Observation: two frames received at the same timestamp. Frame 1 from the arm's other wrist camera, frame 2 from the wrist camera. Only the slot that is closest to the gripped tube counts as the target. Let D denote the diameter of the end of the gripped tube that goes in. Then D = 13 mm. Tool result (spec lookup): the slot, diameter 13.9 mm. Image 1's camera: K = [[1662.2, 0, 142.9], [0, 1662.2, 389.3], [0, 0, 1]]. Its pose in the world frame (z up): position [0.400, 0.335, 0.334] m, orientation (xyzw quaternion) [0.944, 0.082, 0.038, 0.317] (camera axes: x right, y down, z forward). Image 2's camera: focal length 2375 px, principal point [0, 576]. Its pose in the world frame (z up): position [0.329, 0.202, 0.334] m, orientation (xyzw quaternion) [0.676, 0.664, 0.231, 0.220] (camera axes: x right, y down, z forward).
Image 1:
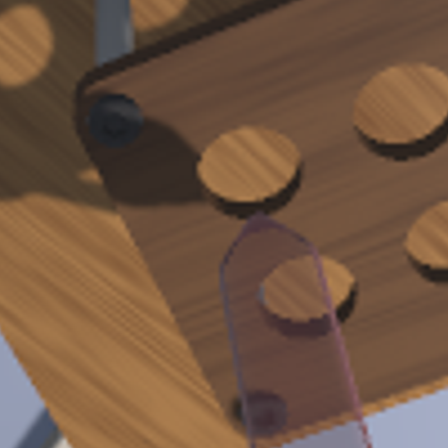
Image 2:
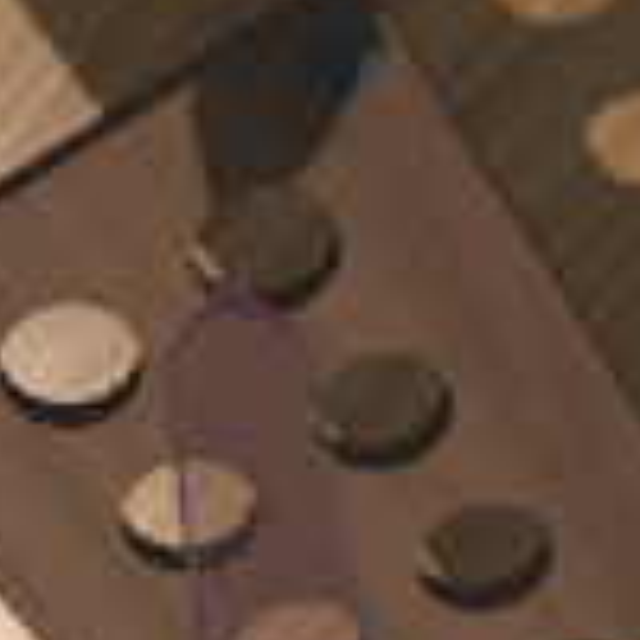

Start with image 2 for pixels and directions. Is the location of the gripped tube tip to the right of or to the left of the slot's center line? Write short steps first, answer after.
Tip at [224, 297], slot at [266, 251]
Gap along the axis ≈ 5.1 mm
Pushed straight in, it lands at [219, 269]
Its miss has a component of 49.7 px left
Scale that way ≈ 10.94 px/mm
Offset = 49.7 / 10.94 = 4.5 mm
So: Left
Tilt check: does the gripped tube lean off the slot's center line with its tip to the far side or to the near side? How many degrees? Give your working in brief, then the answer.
Tip at [224, 297]
30 mm back along its center line: [259, 502]
If it were straight, that would be at [260, 488]
The difference has a component of 13.6 px to the far side
At about 10.01 px/mm, that's 13.6 / 10.01 = 1.4 mm
Its tail end leans asin(1.4 / 30) = 3° that way, so its tip points to the near side
So: Near side, 3°
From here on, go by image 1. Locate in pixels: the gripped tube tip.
[258, 223]
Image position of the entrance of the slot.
[250, 174]
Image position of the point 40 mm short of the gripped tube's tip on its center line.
[302, 413]
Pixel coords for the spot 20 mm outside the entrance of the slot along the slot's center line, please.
[261, 256]
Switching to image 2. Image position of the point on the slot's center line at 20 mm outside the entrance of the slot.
[292, 368]
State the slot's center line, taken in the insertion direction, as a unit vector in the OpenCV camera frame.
[-0.02, -0.61, 0.80]
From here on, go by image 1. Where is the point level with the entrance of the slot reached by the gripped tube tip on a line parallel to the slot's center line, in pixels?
[256, 203]
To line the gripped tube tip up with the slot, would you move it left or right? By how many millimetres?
Left, 0.2 mm
